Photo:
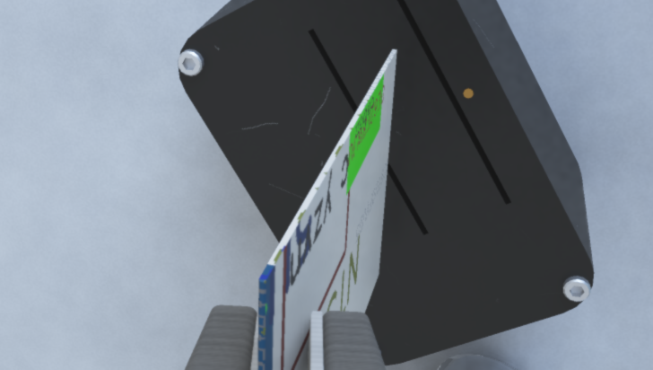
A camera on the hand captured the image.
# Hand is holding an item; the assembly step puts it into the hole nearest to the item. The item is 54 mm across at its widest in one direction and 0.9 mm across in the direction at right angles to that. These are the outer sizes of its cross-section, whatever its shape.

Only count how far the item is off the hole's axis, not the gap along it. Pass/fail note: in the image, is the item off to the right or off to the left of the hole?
Off to the right
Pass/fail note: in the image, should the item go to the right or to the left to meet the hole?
To the left
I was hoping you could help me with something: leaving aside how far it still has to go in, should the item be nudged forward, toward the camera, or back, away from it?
forward
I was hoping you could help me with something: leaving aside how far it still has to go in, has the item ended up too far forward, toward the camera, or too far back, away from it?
back
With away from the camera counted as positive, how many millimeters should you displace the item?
-2.4 mm
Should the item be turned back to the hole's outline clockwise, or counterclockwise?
counterclockwise
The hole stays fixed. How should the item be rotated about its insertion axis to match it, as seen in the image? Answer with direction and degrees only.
counterclockwise 32.1 degrees
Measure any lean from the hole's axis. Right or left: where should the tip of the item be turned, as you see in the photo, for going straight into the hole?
left
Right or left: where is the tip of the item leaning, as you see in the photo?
right
